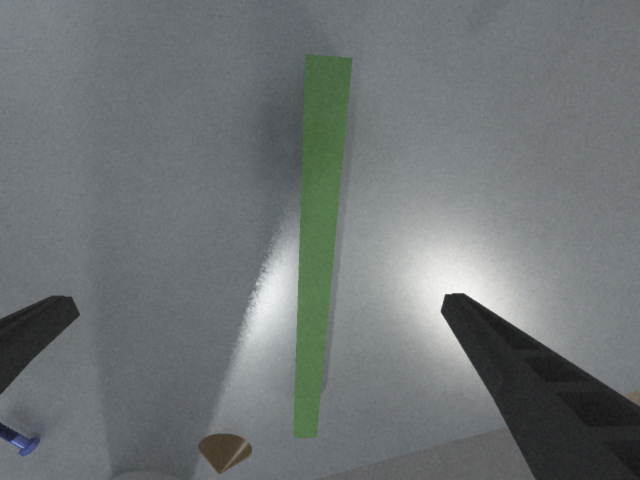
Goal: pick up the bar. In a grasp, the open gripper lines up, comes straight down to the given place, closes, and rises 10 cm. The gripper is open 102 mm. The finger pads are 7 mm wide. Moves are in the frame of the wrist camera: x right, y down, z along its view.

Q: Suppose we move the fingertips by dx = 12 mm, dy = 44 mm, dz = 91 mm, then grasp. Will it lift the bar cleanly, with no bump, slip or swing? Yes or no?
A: No

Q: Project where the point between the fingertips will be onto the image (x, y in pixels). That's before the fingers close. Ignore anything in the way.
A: (313, 342)
